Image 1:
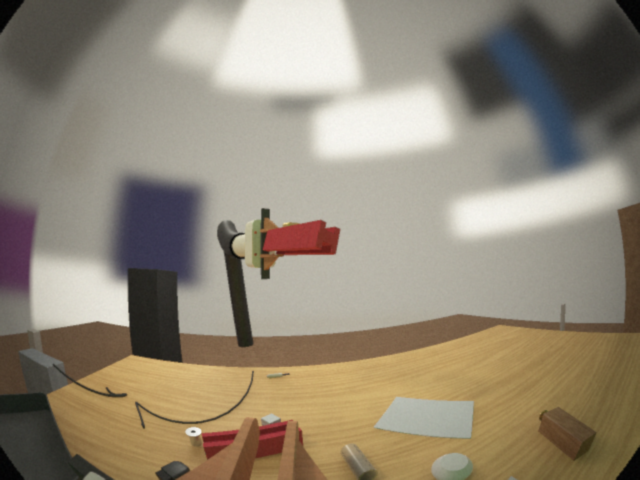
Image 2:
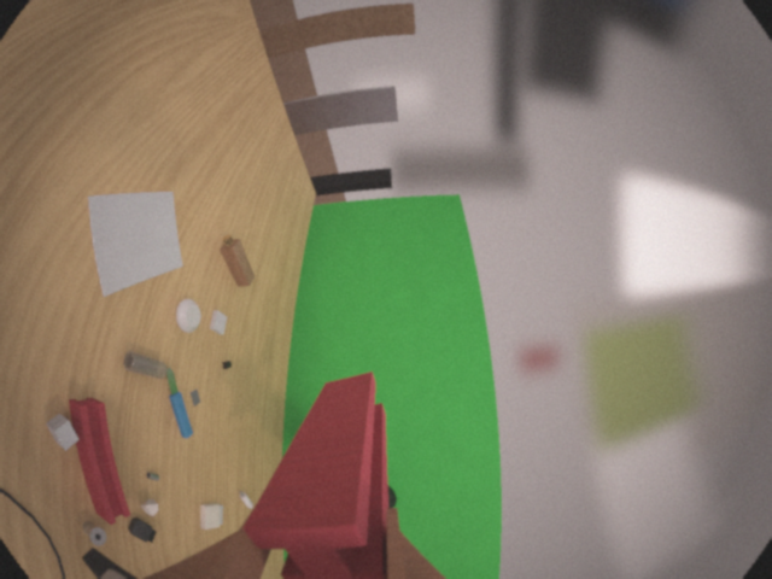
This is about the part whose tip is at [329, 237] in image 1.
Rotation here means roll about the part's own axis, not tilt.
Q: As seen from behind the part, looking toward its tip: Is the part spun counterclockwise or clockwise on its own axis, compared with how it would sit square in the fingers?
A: Counterclockwise
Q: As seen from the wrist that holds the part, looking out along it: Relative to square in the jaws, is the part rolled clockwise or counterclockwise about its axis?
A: Counterclockwise
